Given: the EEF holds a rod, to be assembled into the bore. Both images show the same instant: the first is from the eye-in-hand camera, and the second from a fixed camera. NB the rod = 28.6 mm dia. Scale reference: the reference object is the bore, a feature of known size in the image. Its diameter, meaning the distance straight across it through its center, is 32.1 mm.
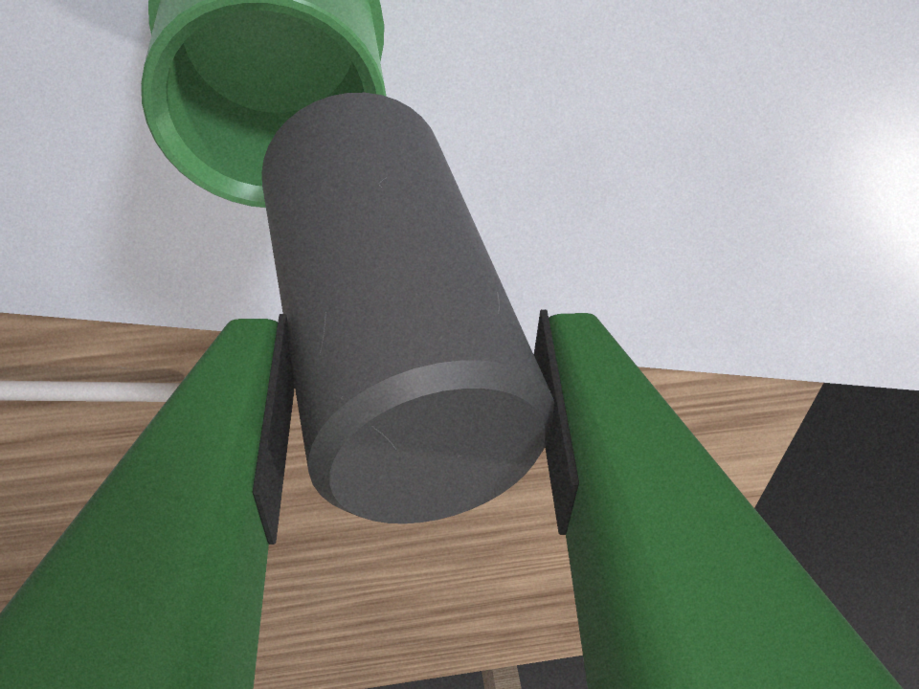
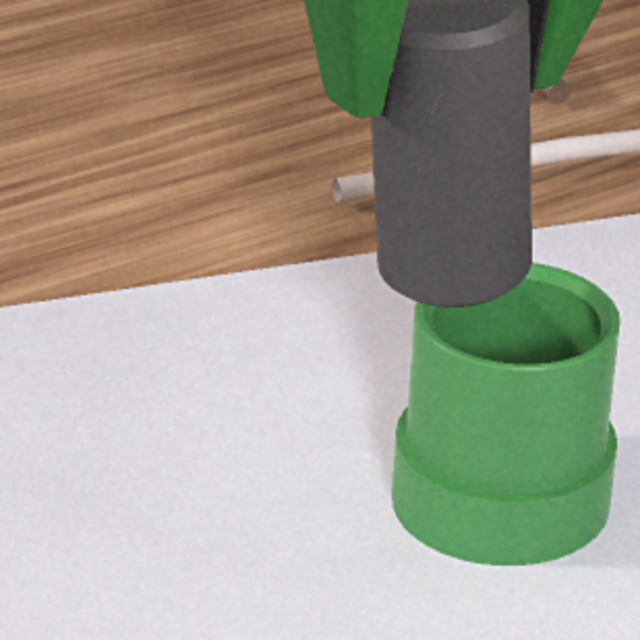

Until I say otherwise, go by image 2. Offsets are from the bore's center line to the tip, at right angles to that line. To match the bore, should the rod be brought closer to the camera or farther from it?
Farther
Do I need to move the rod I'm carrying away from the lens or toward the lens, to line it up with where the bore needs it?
I need to move it away from the lens.
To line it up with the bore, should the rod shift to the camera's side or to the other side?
the other side
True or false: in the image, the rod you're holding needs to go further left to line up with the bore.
False
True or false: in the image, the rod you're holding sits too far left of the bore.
True
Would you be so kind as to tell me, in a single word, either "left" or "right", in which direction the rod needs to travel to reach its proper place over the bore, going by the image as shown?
right
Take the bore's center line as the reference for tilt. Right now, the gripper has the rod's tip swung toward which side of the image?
Right
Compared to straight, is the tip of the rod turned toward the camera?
No
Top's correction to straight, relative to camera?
4° away from the camera.
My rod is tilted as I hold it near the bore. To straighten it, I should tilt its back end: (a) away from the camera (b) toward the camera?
a
